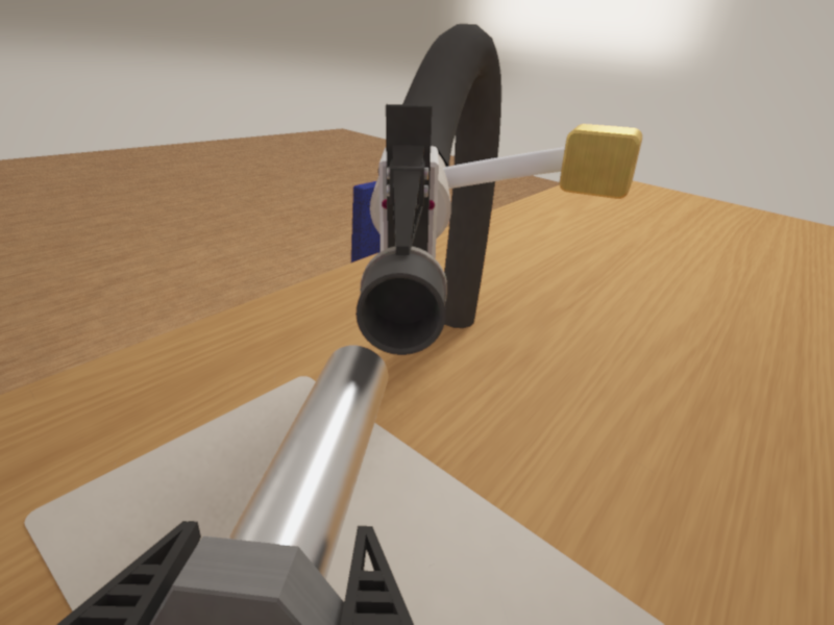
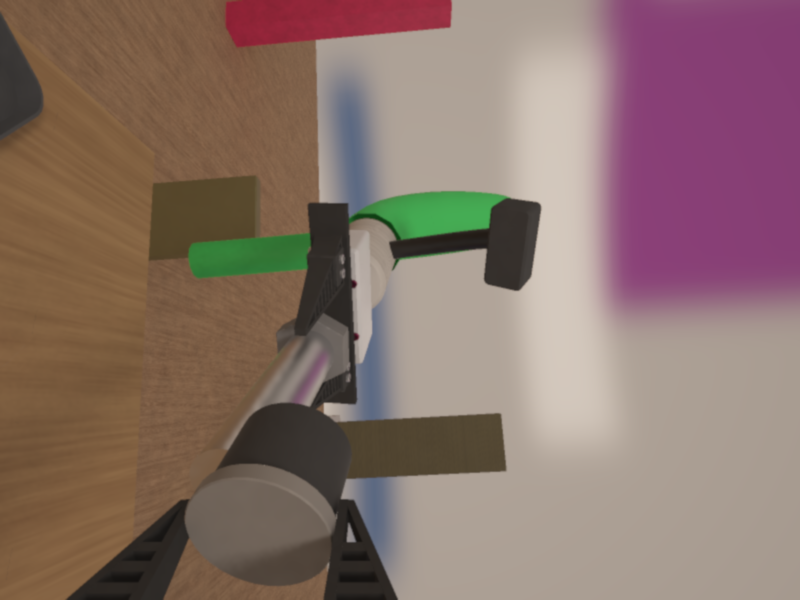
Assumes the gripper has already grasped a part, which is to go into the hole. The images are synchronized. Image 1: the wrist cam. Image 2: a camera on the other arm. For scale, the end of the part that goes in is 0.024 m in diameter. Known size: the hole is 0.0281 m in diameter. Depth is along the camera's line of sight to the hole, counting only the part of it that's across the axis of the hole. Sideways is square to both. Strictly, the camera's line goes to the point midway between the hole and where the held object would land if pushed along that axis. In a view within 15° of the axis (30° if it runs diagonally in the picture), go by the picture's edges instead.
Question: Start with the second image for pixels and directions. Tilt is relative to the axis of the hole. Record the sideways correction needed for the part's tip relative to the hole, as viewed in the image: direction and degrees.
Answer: Right, 2°
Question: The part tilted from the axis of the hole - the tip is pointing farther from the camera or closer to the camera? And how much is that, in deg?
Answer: closer, 5°
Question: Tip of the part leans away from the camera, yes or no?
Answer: No
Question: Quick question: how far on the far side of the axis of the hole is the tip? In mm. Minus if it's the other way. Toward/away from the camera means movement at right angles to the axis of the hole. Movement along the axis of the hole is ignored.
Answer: 25
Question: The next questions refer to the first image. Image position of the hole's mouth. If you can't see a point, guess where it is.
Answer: (400, 315)
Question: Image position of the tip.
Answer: (356, 373)
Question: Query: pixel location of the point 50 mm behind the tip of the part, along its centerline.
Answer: (318, 463)
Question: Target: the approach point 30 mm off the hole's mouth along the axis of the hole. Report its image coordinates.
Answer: (396, 355)
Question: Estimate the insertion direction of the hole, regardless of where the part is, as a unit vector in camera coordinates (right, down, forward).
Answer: [0.02, -0.40, 0.91]
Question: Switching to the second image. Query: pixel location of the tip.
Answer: (226, 481)
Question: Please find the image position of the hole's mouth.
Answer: (296, 448)
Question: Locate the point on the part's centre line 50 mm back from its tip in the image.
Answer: (281, 397)
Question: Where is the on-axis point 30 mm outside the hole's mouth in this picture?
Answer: (322, 387)
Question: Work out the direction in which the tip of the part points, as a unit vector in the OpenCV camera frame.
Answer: [-0.10, 0.33, -0.94]
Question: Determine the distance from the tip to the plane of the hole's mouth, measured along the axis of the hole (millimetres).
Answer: 1 mm
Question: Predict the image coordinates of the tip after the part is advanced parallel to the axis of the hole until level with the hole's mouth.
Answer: (225, 484)
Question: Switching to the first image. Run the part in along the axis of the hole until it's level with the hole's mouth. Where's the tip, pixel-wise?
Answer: (357, 371)
